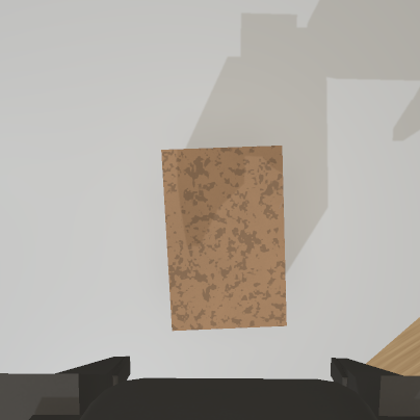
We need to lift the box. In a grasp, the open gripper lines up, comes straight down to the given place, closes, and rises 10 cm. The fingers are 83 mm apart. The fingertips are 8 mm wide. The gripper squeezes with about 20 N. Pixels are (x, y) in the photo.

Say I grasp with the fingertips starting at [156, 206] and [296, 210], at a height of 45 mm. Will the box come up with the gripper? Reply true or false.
true
